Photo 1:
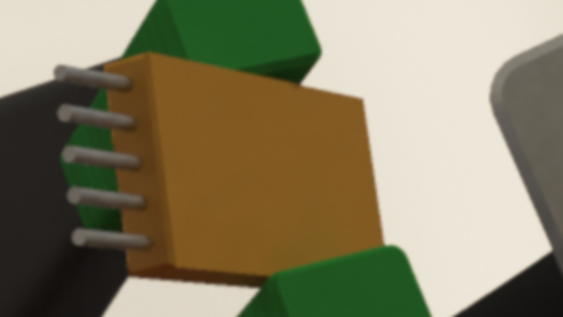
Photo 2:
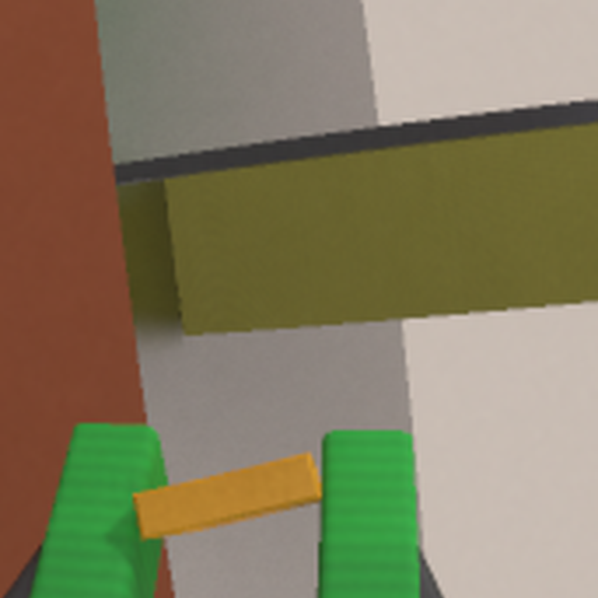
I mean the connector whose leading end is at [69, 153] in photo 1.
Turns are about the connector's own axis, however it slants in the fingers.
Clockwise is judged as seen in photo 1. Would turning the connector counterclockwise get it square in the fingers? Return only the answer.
yes
